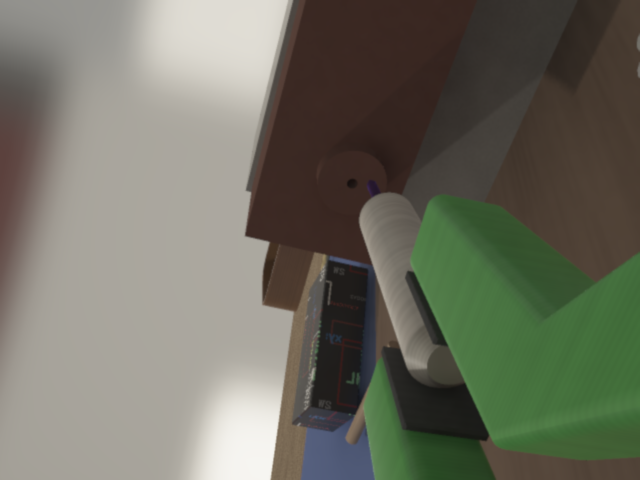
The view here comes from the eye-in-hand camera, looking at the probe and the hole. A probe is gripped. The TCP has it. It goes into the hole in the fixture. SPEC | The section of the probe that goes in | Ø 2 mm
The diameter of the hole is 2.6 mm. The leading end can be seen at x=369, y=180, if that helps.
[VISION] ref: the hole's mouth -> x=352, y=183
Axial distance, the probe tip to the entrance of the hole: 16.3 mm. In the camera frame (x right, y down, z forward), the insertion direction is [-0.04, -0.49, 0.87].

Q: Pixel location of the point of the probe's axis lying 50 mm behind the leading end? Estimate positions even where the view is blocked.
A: x=423, y=300

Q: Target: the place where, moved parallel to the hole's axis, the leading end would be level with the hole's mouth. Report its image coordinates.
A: x=361, y=152

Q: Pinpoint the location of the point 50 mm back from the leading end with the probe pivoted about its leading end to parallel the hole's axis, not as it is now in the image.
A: x=410, y=329

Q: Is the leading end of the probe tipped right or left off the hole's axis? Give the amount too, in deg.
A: Left, 2.9°

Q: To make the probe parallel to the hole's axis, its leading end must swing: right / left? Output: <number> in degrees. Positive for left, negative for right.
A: -2.9

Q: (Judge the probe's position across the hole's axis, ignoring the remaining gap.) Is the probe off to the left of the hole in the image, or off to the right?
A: It's off to the right.

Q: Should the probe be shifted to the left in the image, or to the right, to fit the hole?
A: It should be shifted to the left.

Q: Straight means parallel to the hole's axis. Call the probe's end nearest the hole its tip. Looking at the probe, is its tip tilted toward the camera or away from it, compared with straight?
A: away

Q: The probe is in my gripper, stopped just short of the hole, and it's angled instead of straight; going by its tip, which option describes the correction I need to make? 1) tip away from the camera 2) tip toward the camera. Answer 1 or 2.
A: 2

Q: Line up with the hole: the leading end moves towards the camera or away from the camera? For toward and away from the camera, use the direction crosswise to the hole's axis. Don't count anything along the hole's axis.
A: Away

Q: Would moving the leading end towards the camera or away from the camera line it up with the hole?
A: Away
